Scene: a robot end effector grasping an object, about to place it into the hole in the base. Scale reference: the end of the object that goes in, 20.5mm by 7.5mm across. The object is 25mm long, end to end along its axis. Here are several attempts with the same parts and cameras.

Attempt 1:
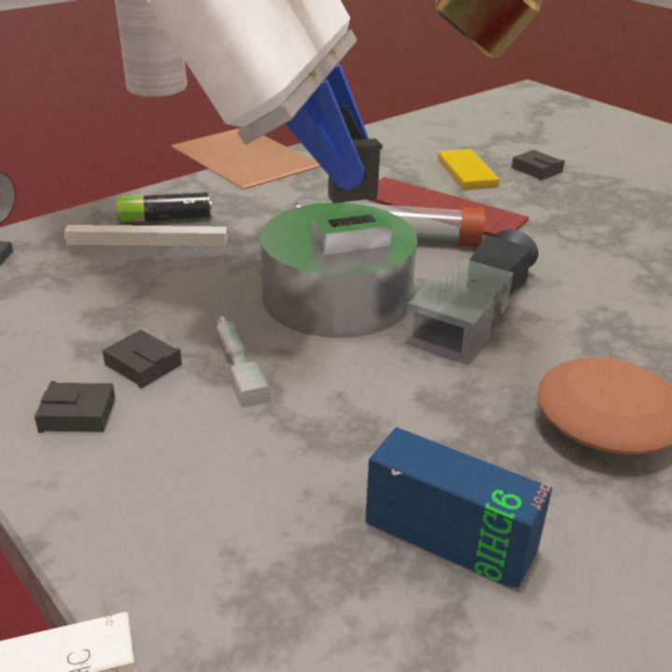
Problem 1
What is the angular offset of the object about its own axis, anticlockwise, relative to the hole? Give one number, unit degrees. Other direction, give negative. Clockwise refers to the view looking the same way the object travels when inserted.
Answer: 0
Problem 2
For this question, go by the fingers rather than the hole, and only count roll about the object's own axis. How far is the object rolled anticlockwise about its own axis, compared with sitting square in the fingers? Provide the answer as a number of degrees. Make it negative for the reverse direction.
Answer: 31
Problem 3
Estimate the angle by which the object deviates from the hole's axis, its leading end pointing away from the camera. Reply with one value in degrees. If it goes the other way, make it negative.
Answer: 0
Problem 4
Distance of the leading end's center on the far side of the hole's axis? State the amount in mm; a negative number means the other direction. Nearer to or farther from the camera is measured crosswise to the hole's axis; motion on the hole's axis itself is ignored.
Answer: 0.0
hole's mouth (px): [351, 220]

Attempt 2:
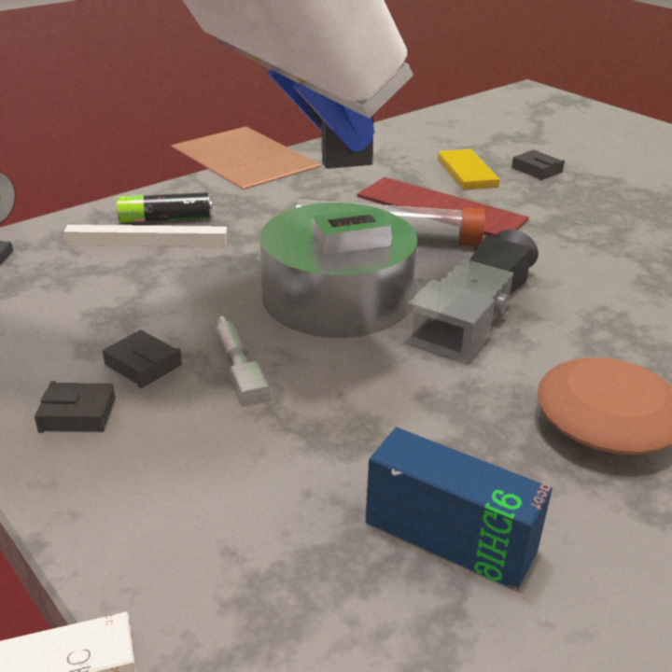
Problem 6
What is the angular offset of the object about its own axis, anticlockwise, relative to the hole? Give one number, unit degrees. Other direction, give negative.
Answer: -4
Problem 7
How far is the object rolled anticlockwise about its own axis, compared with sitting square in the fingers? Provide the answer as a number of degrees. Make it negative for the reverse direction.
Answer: -20
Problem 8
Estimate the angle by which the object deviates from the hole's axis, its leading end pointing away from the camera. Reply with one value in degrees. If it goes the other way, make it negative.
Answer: -4
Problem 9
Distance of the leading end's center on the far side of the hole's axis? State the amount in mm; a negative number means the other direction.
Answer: -2.6
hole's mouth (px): [351, 220]

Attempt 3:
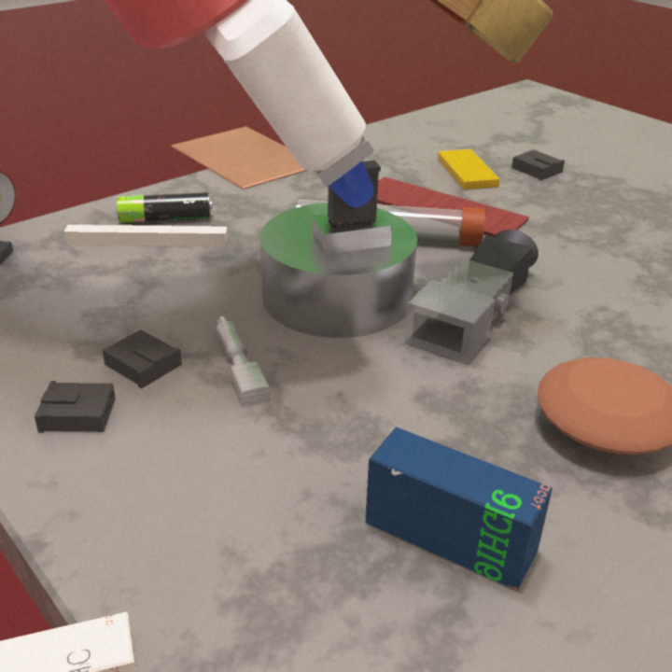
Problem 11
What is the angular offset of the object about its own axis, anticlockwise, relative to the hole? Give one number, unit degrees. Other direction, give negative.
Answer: 0
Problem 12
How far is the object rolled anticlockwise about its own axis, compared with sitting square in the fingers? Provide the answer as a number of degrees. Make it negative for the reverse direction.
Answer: 0
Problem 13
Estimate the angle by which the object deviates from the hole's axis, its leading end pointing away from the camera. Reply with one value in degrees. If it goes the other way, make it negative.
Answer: 0
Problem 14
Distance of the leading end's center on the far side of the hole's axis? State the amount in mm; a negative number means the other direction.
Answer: 0.0
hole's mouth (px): [351, 220]

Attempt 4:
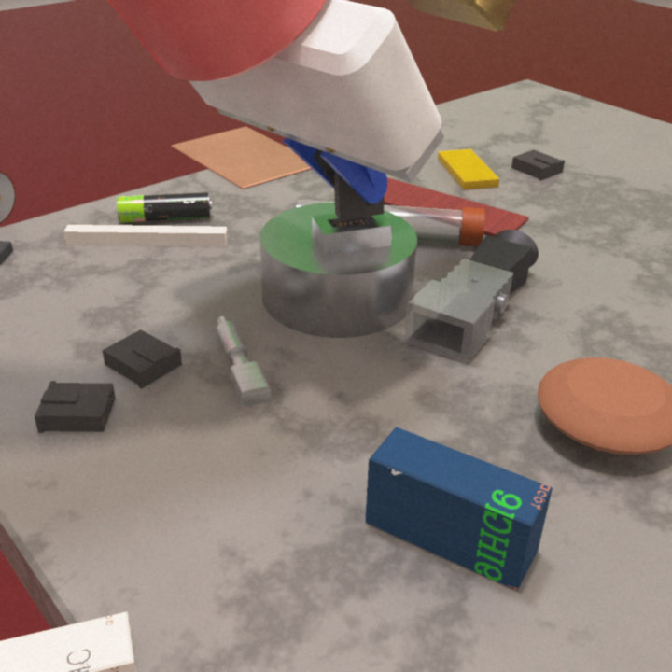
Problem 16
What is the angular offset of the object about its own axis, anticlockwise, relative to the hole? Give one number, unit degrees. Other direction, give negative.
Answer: -2
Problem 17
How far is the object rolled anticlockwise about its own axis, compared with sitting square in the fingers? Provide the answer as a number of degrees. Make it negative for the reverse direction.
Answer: -29
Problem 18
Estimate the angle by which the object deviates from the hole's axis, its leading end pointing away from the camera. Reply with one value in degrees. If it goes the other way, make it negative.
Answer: 1
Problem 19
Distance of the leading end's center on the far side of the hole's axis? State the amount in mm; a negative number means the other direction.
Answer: 1.3
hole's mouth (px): [351, 220]

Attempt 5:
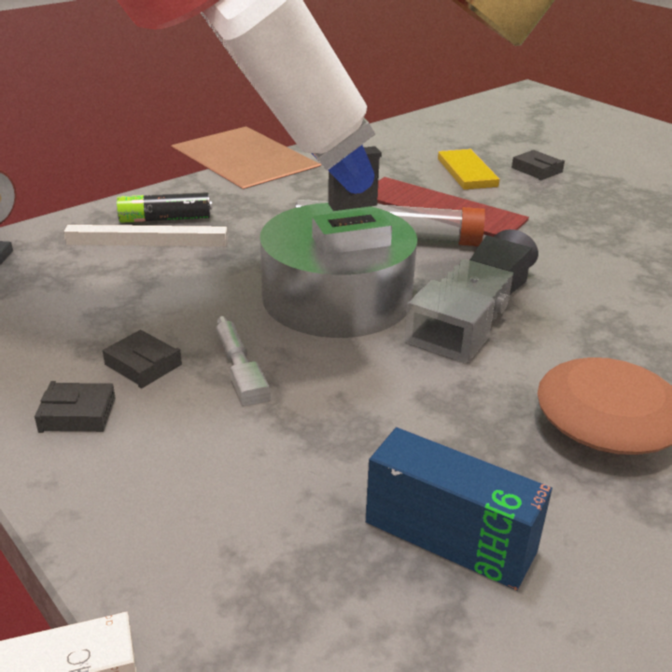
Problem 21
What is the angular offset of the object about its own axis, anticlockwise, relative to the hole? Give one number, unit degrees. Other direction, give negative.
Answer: 0
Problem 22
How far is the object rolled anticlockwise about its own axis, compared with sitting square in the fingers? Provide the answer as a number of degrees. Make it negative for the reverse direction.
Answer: 0
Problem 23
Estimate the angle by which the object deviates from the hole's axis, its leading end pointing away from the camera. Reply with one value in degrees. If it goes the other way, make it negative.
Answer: 0
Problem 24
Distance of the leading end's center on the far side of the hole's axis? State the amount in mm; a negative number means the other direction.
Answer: -0.2
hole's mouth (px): [351, 220]

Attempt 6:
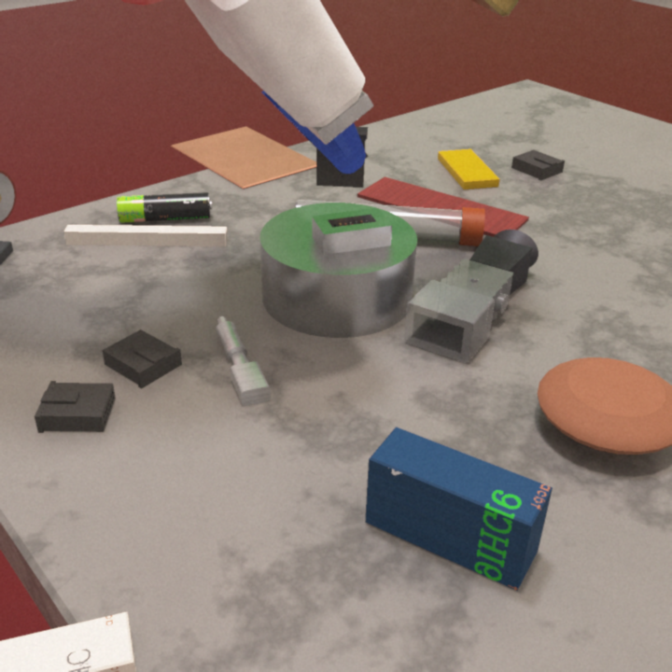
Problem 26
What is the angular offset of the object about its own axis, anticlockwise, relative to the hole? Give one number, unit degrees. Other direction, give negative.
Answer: -22
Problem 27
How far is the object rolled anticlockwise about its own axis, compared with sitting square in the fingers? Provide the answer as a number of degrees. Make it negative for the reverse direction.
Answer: -27
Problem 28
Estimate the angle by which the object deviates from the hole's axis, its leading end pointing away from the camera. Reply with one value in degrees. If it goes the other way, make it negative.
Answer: 4
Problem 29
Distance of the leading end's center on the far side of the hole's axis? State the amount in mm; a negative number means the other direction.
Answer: 3.7
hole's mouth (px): [351, 220]
